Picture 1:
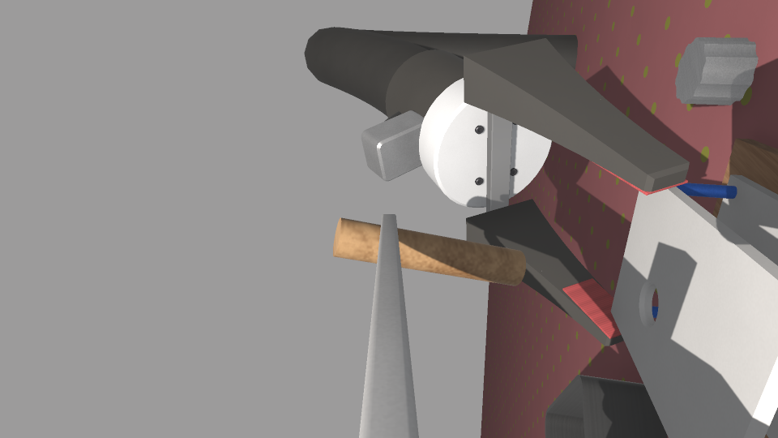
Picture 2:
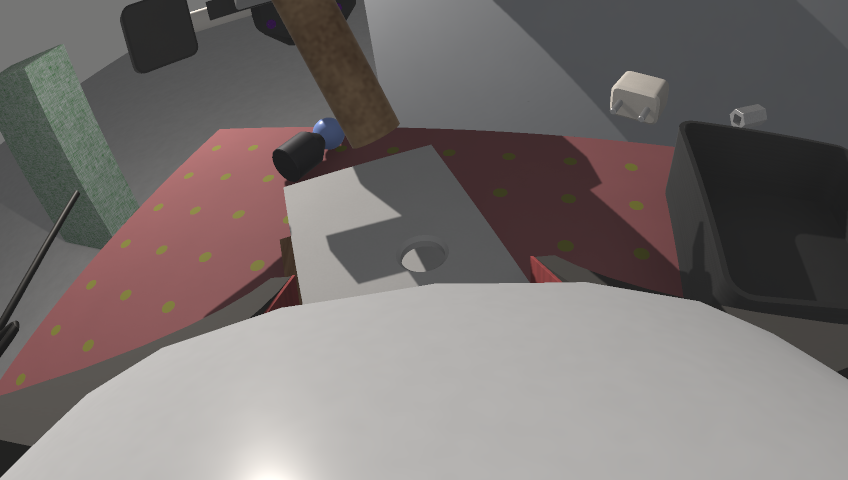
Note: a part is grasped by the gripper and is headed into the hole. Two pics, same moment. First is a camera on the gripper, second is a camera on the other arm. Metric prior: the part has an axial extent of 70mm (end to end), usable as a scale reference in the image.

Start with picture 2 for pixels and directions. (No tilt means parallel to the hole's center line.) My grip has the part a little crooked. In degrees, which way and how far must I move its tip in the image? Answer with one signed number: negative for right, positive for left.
17°
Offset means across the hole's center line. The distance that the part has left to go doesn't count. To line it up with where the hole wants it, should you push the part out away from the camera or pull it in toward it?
Push out
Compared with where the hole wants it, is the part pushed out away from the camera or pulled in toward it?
Pulled in
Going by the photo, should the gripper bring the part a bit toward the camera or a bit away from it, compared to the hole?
A bit away from the camera, 4.3 mm.
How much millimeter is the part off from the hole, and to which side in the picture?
7.1 mm to the left
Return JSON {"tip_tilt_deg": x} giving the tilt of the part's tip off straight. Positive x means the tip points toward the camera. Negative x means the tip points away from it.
{"tip_tilt_deg": 17}
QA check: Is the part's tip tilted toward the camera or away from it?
The tip is tilted 17° toward the camera.
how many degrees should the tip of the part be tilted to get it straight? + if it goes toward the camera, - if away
-17°
